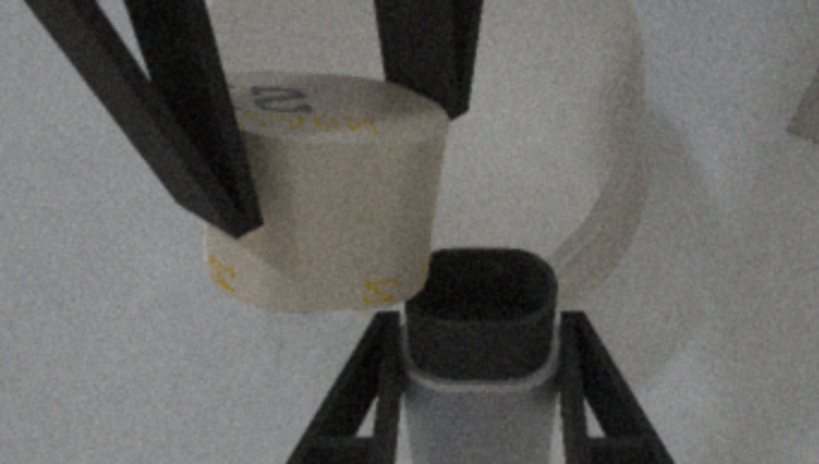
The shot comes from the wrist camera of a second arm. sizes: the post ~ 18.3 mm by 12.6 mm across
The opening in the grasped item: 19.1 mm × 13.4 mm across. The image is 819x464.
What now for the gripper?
Swing the grasped item's rear end 12° left and 15° toward the camera, pivoting on its leading end. Twist it 18° clockwise, as seen from its rear end. Shift the grasped item 18.2 mm right. Then guide it straight on.

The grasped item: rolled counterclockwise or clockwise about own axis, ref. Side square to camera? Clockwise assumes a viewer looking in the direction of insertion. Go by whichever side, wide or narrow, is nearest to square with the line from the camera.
counterclockwise

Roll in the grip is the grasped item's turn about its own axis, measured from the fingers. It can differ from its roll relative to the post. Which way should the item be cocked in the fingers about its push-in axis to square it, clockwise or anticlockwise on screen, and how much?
anticlockwise, 30°

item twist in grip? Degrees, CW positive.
+30°
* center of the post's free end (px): x=480, y=285
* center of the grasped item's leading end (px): x=318, y=266
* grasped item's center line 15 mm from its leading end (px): x=326, y=137
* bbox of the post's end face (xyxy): [403, 248, 557, 326]
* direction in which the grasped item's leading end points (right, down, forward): [-0.17, 0.79, 0.59]
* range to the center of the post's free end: 9.9 cm
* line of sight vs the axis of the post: 43°
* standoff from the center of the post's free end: 5.4 mm
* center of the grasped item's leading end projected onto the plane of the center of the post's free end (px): x=325, y=299
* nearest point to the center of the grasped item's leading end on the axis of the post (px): x=480, y=252
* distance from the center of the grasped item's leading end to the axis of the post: 18.2 mm
